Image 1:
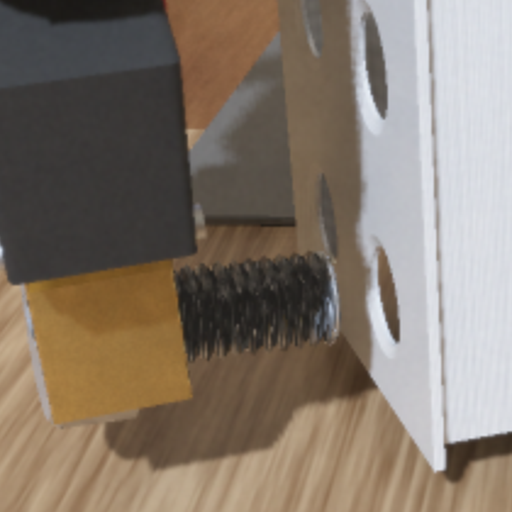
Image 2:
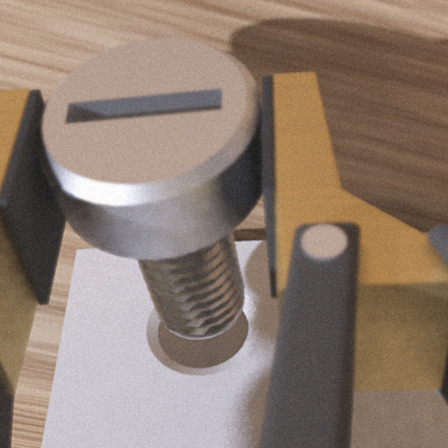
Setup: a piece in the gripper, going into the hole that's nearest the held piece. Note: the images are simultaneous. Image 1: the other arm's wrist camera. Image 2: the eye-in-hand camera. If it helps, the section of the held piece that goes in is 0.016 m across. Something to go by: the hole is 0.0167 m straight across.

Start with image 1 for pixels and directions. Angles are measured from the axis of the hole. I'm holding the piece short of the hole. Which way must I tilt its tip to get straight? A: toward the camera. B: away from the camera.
A
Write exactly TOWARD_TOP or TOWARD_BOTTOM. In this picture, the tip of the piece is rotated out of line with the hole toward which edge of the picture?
TOWARD_BOTTOM
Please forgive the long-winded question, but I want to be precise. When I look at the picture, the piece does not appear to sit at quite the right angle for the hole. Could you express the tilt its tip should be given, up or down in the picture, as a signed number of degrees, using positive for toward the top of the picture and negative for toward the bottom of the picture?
+1.8°
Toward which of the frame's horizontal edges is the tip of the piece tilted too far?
Toward the bottom edge
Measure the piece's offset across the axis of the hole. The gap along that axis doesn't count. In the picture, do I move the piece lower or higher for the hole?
Move it lower in the picture.
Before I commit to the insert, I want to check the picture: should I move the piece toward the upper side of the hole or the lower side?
Move it toward the lower side in the picture.
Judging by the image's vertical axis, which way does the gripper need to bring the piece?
Down
